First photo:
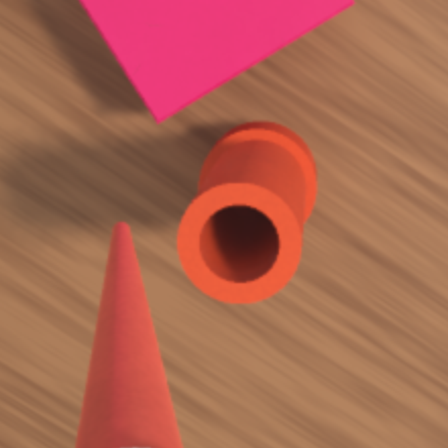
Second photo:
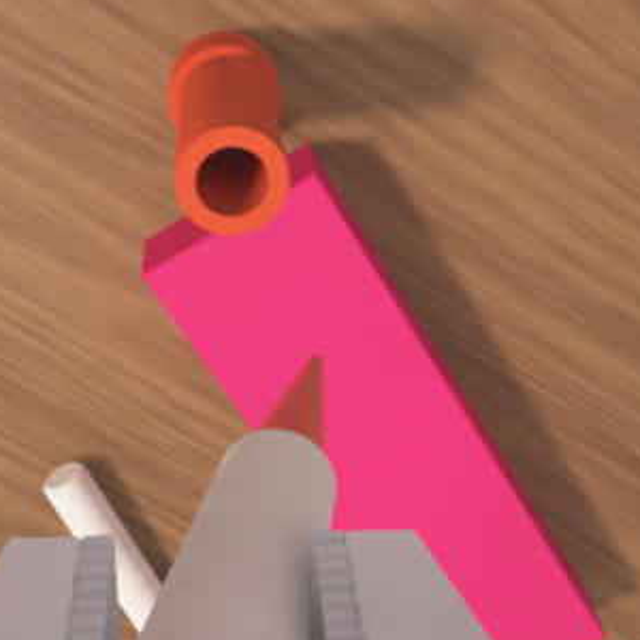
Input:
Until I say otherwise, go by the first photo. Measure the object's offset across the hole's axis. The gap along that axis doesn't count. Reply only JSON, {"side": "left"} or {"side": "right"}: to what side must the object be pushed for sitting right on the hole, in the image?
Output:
{"side": "right"}
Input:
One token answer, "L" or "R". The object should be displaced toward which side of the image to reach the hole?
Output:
R
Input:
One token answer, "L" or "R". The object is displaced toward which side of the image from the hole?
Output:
L
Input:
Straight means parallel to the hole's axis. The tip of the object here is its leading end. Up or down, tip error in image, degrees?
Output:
Up 14°
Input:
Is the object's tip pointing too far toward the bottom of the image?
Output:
No
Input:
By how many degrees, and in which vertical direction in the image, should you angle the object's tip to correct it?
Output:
14° down
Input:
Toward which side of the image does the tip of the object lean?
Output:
Left
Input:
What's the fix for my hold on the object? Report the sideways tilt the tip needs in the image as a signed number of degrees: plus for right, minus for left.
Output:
10°
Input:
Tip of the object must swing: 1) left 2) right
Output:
2
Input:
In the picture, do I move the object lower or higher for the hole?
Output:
Move it lower in the picture.
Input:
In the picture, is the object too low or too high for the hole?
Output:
It's too high in the picture.
